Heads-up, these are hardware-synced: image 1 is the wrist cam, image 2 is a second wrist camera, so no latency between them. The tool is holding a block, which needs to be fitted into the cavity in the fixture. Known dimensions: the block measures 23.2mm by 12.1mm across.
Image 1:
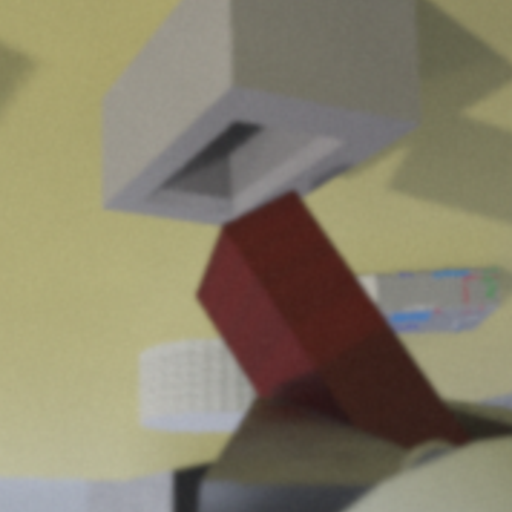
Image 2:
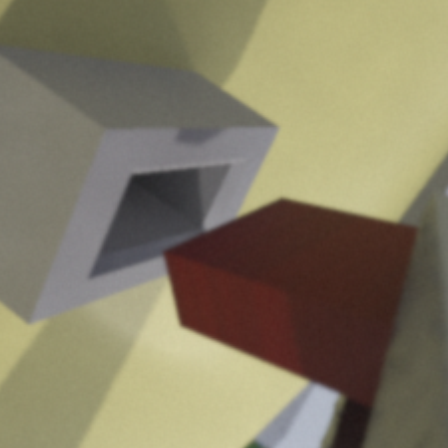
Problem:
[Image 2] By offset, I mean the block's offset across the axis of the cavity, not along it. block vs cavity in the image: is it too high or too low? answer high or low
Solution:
low
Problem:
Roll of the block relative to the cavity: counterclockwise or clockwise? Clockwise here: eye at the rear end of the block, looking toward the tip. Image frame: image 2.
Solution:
counterclockwise
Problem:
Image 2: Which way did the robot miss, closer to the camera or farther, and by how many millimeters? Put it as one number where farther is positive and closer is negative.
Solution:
-0.8 mm
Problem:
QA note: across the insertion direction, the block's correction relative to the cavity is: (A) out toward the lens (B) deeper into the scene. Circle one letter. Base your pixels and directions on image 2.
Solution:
B
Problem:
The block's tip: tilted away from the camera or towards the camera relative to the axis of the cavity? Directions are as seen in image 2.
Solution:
away
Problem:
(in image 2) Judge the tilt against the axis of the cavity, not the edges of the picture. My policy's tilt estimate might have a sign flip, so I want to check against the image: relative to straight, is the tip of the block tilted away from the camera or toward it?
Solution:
The tip is tilted away from the camera.
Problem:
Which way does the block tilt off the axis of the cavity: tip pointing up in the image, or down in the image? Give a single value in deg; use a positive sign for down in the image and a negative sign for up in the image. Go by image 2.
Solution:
13
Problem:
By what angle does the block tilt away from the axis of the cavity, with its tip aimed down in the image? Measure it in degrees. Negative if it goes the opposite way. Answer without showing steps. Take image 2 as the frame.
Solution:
13
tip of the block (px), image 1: [239, 244]
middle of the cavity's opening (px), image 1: [235, 174]
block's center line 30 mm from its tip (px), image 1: [349, 409]
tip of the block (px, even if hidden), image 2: [232, 256]
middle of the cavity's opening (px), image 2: [178, 212]
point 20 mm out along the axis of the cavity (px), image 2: [276, 282]
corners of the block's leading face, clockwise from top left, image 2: [163, 252], [277, 200], [286, 260], [179, 320]
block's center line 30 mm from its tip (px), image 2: [391, 305]
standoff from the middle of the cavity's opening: 12.0 mm
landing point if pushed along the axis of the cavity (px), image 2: [173, 214]
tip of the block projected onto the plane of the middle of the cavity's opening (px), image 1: [237, 170]
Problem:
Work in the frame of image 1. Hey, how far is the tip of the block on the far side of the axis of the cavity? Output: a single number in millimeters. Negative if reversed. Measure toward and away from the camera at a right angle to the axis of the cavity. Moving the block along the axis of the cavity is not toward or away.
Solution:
-1.1
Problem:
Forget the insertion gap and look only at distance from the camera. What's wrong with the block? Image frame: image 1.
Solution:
Too close to the camera.
